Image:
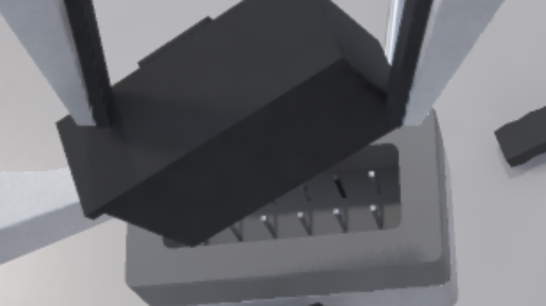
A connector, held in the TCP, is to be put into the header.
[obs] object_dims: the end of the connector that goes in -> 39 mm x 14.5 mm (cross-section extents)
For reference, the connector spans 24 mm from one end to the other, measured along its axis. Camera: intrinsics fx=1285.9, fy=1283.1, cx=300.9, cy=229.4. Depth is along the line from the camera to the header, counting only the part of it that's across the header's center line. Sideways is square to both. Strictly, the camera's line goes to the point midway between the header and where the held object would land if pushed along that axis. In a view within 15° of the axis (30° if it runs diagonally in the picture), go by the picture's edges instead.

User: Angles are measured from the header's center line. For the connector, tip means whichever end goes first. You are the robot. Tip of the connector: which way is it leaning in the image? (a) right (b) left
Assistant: a

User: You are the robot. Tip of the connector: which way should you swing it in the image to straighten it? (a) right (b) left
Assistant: b

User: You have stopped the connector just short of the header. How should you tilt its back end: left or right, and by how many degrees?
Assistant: Right, 17°

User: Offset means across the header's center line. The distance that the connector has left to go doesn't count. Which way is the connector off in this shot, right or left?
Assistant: It's off to the right.

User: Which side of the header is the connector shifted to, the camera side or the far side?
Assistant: The camera side, 4.5 mm.

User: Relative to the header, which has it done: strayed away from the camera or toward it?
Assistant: toward

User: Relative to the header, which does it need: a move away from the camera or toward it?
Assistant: away

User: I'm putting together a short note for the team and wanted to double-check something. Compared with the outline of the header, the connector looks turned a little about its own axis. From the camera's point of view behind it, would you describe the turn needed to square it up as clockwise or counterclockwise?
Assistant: Clockwise

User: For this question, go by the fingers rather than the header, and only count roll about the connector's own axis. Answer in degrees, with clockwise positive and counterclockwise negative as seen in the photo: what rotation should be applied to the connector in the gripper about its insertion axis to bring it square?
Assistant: +21°
